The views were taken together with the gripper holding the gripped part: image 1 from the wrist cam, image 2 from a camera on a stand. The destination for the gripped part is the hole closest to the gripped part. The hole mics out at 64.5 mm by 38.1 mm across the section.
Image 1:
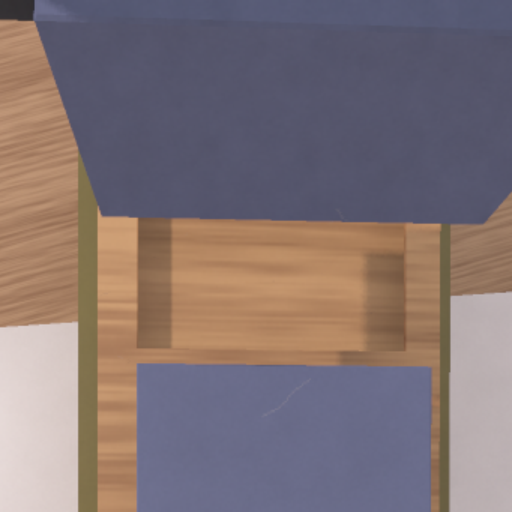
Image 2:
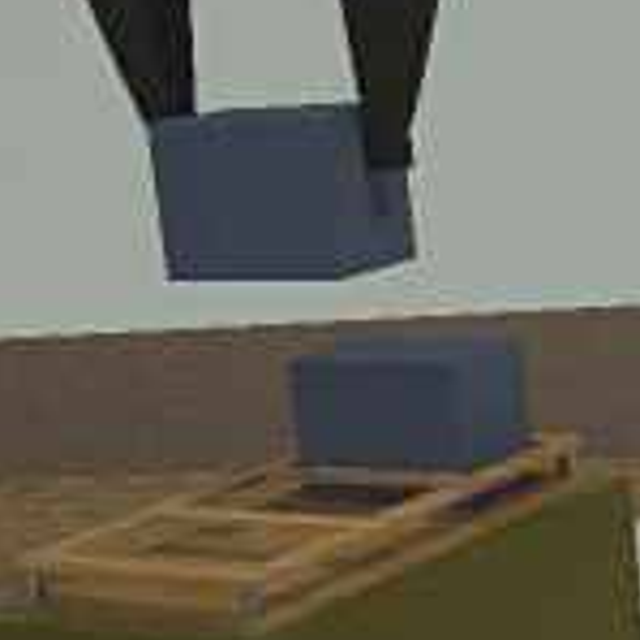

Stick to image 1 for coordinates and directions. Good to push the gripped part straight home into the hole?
Yes. It's lined up and straight, so guide it straight in.
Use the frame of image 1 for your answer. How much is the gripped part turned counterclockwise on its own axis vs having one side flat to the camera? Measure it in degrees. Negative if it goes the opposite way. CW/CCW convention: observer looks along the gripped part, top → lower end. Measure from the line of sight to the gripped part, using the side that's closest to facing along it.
11.1
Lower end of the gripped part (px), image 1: (294, 117)
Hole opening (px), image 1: (272, 270)
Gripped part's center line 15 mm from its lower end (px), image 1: (308, 48)
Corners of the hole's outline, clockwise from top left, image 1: (137, 187), (406, 193), (405, 351), (137, 348)
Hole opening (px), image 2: (315, 494)
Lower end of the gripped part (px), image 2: (291, 269)
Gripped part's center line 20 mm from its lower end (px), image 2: (282, 193)
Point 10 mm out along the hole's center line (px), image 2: (310, 458)
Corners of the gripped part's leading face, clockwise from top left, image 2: (167, 281), (245, 260), (417, 258), (342, 280)
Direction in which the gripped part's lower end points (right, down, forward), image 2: [0.10, 0.97, 0.23]
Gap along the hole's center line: 60.5 mm
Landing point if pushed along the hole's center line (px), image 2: (320, 495)
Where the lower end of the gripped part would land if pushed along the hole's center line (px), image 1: (264, 268)
